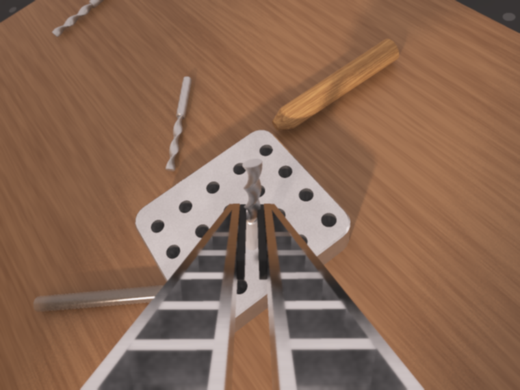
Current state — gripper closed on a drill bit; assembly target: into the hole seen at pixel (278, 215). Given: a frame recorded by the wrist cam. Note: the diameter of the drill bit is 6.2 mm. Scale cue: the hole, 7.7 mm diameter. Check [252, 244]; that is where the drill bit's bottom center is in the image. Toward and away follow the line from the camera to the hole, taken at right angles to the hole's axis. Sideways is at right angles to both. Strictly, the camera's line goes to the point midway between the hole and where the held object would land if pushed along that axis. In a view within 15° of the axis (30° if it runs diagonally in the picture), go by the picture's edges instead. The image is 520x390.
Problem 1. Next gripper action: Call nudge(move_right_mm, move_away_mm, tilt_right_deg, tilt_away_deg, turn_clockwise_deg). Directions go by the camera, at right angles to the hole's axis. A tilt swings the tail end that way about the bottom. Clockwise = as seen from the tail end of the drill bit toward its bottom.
nudge(17.4, 12.8, -10, 5, 0)

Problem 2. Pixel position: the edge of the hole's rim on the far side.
[275, 209]

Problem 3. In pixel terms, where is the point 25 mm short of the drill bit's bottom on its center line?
[252, 224]

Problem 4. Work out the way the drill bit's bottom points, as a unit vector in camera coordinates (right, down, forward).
[-0.01, 0.44, 0.90]

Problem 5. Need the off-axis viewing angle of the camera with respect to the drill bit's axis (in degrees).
19

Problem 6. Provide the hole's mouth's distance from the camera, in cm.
20.1 cm

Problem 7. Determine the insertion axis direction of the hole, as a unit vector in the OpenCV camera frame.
[0.18, 0.44, 0.88]

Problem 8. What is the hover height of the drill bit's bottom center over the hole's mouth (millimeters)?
9.7

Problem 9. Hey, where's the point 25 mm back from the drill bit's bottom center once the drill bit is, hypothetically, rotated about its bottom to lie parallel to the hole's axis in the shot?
[240, 224]

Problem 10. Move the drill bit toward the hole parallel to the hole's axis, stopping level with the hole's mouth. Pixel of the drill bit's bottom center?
[255, 250]

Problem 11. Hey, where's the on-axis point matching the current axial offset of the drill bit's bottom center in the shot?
[275, 207]

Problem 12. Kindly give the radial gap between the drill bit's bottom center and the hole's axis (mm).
21.6
